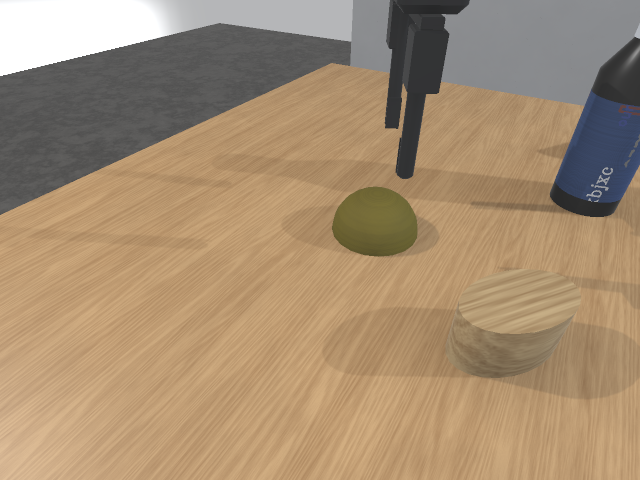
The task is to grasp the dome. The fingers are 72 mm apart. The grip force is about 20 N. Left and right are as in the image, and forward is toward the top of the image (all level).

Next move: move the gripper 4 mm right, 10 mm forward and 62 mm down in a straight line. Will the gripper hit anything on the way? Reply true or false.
true
